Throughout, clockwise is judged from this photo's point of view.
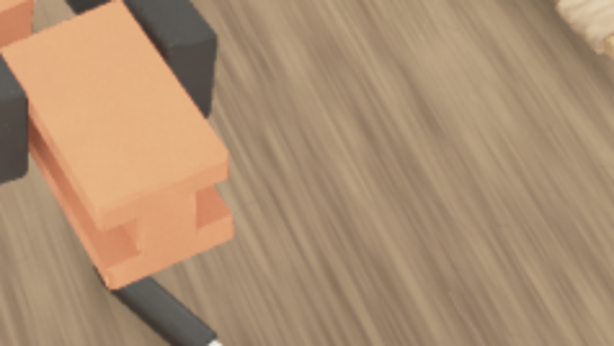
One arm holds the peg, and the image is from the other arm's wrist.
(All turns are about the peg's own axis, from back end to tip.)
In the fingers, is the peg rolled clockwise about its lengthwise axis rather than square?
no
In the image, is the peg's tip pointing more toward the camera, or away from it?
toward
